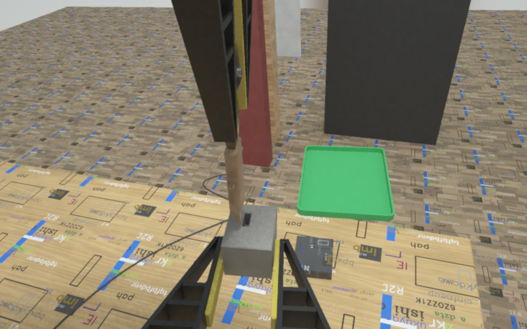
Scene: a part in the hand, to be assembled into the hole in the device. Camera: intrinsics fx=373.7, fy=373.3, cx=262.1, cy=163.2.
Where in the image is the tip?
(238, 217)
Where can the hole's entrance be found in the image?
(246, 219)
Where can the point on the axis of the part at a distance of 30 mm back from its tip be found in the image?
(233, 150)
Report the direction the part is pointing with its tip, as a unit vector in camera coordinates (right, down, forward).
[0.02, 0.80, 0.60]
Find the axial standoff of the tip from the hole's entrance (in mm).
2.2 mm
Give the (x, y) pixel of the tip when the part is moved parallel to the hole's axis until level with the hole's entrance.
(239, 221)
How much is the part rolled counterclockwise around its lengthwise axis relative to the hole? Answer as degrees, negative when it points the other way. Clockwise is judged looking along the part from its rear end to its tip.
+1.2
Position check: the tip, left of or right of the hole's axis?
Left
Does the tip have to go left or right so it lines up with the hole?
Right
